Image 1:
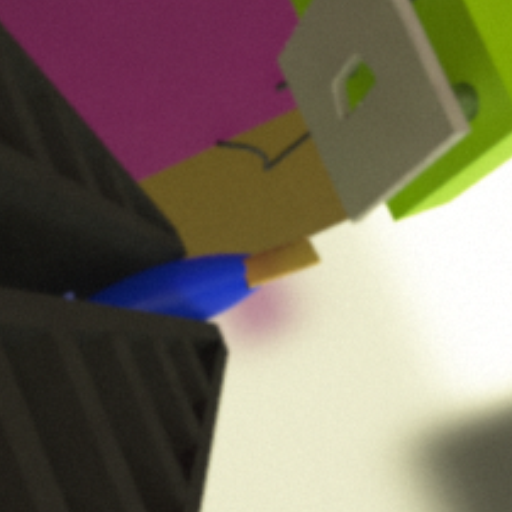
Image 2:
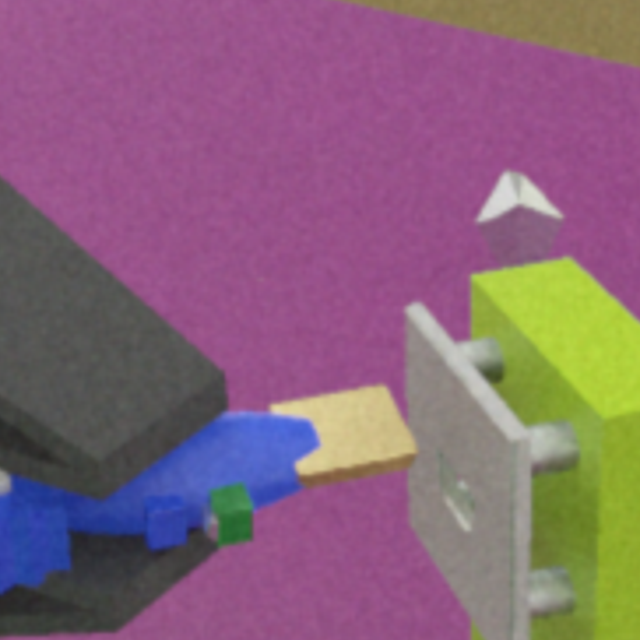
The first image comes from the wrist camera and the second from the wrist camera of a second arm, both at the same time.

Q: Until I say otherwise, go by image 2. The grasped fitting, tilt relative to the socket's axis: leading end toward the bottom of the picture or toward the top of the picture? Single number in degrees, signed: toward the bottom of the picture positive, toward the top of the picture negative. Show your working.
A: Leading end at (399, 431)
30 mm back along its center line: (87, 491)
If it were straight, that would be at (87, 491)
The difference has a component of 0.0 px toward the top of the picture
At about 11.08 px/mm, that's 0.0 / 11.08 = 0.0 mm
Its back end leans asin(0.0 / 30) = 0° that way
Final answer: 0
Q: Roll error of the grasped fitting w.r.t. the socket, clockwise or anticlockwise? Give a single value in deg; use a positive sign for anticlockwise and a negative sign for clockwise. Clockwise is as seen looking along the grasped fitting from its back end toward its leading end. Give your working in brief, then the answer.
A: Across its leading end, its midline runs from (384, 400) to (416, 463)
Matched to the socket, that would run from (383, 408) to (416, 455)
So it's rolled about 13° clockwise
Final answer: -13
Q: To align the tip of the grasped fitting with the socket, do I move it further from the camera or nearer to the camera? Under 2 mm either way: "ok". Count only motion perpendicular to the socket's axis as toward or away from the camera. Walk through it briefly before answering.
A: Image 2: leading end at (399, 431), socket at (455, 493)
Image 1: leading end at (303, 253), socket at (351, 86)
Let g be the gap along the axis, d the offset away from image 2's camera, and s the offset downward in image 2
s ≈ -7.0 mm
In image 2 it looks 3.8 mm out along the axis: 0.95 g + 0.31 d + 0.01 s = 3.8
In image 1 it looks 20.8 mm across the axis (down is positive): -0.85 d - 0.52 s = 20.8
Solving: g = 10.7 mm, d = -20.2 mm
Final answer: Further
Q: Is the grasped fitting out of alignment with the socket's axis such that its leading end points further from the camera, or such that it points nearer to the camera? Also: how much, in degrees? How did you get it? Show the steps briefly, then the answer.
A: If it were straight, the grasped fitting would be seen about 73° from end-on
It's seen about 73° from end-on
Its back end leans 73 - 73 = 0°
Final answer: 0°
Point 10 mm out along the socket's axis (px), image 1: (288, 100)
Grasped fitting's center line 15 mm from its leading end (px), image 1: (208, 285)
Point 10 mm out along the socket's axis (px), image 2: (365, 511)
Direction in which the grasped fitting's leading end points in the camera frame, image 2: [0.97, -0.16, 0.18]
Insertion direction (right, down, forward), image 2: [0.97, -0.16, 0.18]
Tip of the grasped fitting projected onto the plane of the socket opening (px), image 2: (504, 411)
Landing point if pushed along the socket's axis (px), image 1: (362, 233)
